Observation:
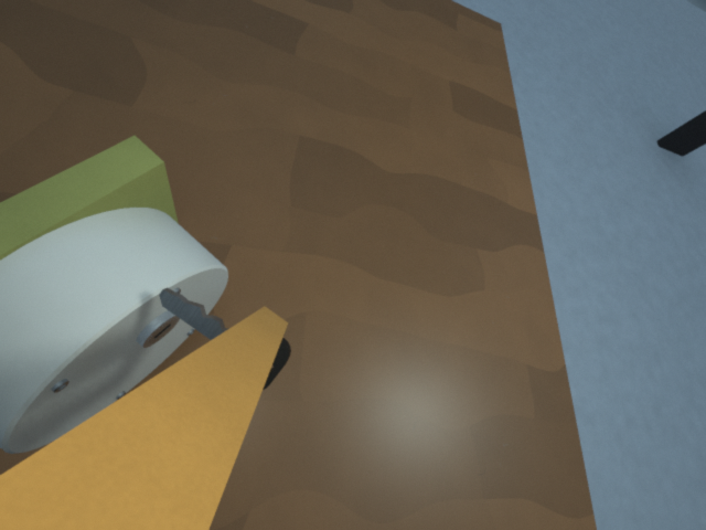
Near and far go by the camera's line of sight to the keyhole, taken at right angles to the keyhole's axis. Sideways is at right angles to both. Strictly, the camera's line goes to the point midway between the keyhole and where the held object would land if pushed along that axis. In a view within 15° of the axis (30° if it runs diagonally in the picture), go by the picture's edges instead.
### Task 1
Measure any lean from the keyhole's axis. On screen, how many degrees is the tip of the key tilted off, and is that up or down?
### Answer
7°, down
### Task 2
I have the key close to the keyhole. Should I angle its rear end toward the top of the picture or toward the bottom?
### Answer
Bottom
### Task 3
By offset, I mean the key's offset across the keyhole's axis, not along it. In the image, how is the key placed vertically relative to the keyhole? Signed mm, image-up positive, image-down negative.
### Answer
+10 mm
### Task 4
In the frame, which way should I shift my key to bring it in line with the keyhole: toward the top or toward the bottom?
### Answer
bottom
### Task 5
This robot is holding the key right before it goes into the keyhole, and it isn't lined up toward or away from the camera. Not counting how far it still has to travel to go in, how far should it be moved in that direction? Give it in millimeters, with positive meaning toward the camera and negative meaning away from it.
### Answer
-41 mm
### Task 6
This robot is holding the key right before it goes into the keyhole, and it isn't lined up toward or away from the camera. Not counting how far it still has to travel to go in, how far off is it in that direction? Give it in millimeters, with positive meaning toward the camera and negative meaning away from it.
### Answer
+41 mm
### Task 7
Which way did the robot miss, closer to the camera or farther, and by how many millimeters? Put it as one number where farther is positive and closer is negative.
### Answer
-41 mm
